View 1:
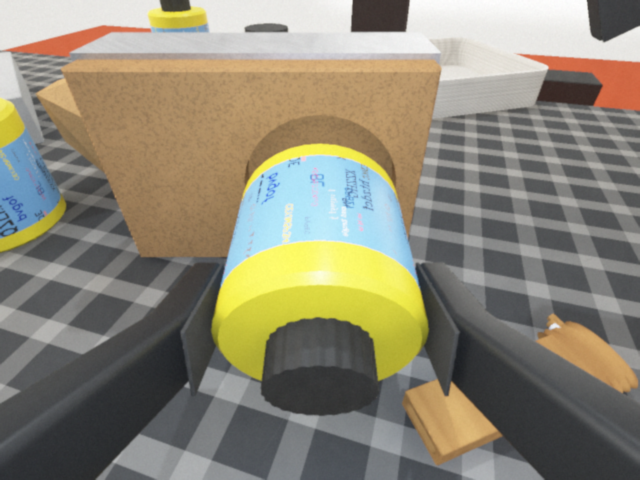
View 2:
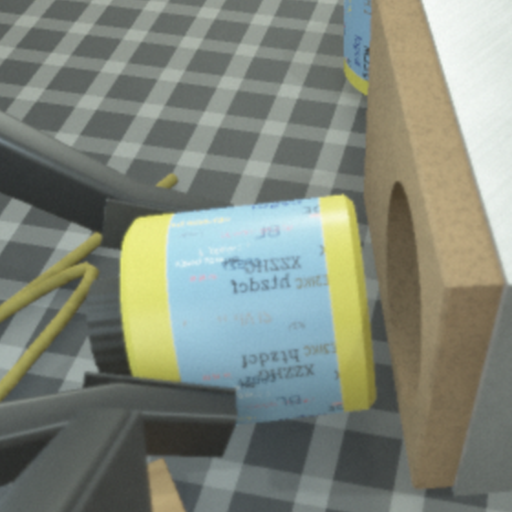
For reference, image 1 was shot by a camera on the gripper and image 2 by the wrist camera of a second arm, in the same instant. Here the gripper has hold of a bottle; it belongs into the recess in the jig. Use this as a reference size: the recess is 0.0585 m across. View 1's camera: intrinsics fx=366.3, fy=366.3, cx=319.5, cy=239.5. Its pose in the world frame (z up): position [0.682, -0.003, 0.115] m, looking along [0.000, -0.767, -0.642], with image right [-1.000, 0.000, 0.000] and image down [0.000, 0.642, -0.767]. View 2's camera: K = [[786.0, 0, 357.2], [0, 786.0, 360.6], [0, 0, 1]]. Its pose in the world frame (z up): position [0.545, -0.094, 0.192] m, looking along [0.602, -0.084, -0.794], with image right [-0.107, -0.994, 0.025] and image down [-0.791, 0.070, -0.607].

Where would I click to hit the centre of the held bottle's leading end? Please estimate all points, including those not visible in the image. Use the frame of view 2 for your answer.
[363, 302]
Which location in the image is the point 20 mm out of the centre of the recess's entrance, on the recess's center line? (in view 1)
[320, 220]
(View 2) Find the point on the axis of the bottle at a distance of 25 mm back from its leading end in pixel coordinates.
[269, 313]
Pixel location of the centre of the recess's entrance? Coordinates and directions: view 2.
[401, 294]
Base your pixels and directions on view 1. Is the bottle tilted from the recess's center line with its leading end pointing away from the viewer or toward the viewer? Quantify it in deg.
4° toward
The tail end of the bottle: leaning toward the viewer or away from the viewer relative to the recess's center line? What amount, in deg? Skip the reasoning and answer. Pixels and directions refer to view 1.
4° away
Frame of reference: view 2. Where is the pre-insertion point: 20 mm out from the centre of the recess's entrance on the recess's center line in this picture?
[326, 299]
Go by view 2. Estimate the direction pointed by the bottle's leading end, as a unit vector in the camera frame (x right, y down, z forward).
[0.99, -0.12, 0.02]
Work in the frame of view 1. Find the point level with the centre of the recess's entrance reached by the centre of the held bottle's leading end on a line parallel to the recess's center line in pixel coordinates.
[320, 194]
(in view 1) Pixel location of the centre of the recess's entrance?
[320, 189]
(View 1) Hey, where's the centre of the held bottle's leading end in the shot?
[320, 209]
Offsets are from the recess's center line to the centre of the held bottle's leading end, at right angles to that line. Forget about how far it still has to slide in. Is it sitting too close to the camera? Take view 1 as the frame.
No
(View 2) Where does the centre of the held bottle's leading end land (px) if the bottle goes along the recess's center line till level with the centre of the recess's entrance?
[401, 300]
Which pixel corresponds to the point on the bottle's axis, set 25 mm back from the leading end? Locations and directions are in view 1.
[320, 259]
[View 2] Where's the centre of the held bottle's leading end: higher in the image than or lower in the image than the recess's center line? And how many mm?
1.5 mm lower
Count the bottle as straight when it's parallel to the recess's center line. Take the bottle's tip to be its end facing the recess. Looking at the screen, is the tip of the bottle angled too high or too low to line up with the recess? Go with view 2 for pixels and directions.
Too high
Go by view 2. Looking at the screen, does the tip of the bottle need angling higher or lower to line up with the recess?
Lower
